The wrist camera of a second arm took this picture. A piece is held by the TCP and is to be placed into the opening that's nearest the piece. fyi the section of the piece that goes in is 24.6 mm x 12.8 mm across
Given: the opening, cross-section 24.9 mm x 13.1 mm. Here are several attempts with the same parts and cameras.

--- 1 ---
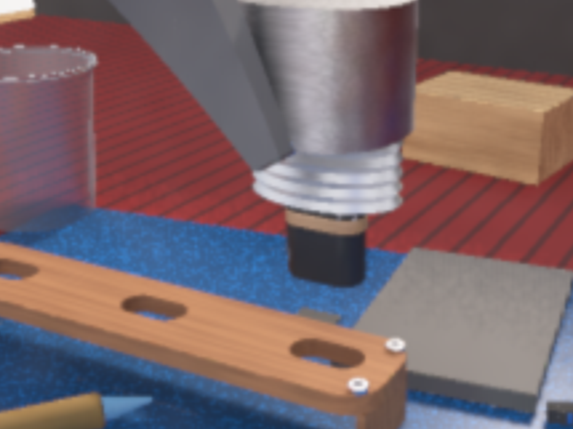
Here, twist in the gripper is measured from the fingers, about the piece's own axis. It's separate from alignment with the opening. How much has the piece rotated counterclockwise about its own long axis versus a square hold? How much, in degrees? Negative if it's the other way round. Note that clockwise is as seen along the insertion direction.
0
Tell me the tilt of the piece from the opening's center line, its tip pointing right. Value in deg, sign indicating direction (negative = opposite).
0
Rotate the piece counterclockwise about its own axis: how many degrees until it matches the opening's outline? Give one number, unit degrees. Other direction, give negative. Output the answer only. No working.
0
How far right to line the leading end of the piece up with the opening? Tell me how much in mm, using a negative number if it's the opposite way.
0.0
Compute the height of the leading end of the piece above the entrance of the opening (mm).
26.3 mm

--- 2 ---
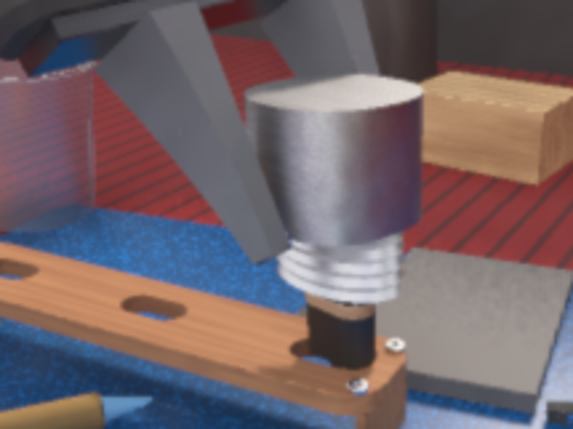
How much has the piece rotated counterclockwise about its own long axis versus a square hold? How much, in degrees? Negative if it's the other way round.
-7
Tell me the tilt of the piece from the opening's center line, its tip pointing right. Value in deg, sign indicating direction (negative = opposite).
2
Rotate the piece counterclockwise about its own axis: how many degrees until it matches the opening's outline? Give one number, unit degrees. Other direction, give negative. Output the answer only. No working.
20
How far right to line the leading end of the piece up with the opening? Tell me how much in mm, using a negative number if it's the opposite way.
-4.6
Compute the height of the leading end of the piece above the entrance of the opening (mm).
0.7 mm

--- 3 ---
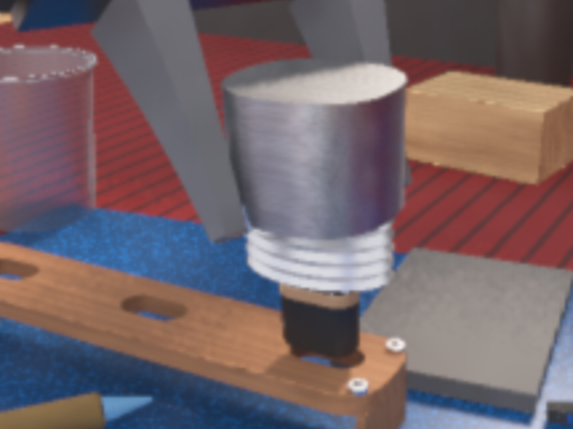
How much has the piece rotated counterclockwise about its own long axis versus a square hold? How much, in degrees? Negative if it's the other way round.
27
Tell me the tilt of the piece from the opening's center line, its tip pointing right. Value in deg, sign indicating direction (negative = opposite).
1
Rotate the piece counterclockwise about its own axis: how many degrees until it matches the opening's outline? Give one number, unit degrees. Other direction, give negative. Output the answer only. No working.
-1
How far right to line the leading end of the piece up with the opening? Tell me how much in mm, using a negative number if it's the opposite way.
1.8
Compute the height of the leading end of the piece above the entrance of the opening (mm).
5.2 mm

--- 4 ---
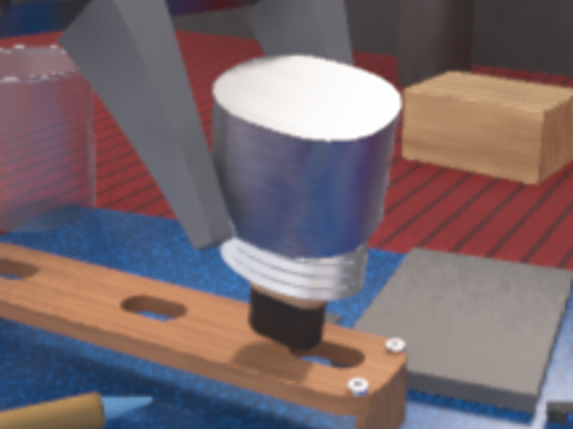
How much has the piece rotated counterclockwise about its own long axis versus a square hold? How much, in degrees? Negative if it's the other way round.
20
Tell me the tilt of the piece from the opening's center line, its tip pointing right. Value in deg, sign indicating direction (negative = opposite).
-6
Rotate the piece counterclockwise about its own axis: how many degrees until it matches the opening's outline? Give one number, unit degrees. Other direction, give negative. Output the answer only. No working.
-2
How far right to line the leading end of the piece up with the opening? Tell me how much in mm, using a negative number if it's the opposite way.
12.8
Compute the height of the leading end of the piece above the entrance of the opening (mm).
4.5 mm
